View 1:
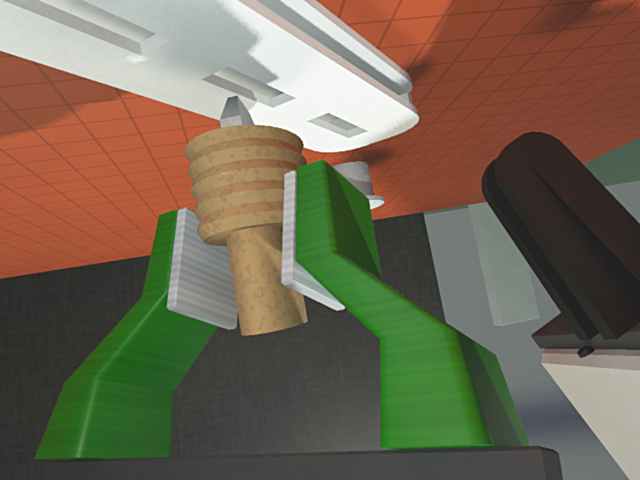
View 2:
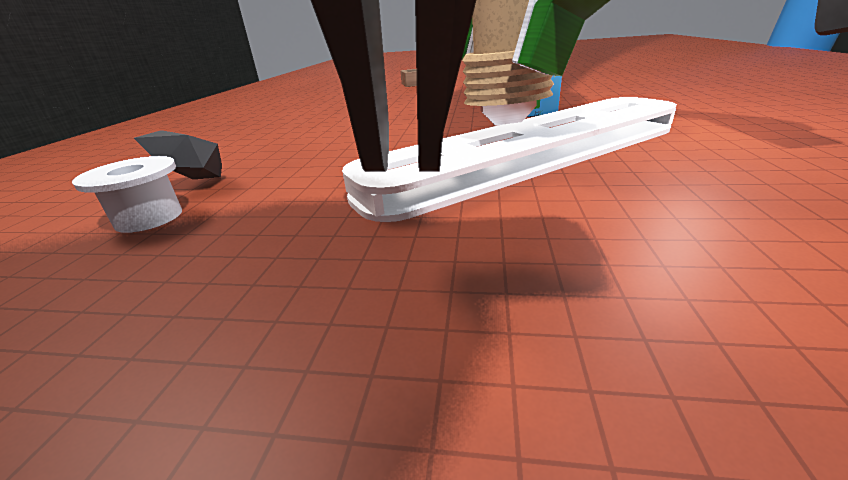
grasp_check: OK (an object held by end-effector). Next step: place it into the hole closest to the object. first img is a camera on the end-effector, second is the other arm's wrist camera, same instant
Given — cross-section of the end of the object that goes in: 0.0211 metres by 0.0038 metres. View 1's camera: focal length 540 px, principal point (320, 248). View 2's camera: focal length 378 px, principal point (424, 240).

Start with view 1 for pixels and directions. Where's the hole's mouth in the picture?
(252, 89)
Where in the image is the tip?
(239, 105)
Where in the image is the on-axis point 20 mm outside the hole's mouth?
(268, 181)
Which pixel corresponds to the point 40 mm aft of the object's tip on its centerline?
(272, 304)
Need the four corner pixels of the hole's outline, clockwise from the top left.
(201, 79), (227, 66), (296, 98), (272, 108)
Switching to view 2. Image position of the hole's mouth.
(495, 139)
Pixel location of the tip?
(508, 123)
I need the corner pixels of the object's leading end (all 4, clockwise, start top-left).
(494, 124), (520, 121), (521, 122), (495, 125)
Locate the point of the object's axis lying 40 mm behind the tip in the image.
(509, 5)
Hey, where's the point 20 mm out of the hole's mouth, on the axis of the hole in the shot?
(497, 85)
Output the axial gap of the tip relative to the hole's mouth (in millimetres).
5.1 mm
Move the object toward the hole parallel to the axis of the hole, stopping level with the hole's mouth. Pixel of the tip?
(507, 136)
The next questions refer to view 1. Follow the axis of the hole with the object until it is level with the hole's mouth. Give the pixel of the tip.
(235, 81)
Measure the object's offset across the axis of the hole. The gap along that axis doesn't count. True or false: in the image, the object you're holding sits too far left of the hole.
True
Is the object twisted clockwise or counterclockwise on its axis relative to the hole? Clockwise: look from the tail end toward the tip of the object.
clockwise
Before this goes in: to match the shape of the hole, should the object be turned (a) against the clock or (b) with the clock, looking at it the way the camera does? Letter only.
a
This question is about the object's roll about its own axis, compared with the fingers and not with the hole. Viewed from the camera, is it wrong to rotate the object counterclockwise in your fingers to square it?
No
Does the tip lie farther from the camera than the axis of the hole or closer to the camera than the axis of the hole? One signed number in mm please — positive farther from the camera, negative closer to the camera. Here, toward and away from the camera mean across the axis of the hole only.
-5.0
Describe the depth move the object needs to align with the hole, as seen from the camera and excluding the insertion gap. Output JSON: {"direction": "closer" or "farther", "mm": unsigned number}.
{"direction": "farther", "mm": 5.0}
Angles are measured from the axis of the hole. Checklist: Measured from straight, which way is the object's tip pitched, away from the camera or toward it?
The tip is pitched 2° toward the camera.
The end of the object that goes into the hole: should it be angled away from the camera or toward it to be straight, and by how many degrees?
Away from the camera, 2°
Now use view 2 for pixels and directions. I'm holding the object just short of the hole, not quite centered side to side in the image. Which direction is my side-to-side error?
Rightward.
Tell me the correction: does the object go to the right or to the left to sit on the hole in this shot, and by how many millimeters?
To the left, 4.6 millimeters
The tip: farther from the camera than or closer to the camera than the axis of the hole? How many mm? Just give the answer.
farther, 3.9 mm
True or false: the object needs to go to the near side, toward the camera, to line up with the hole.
True
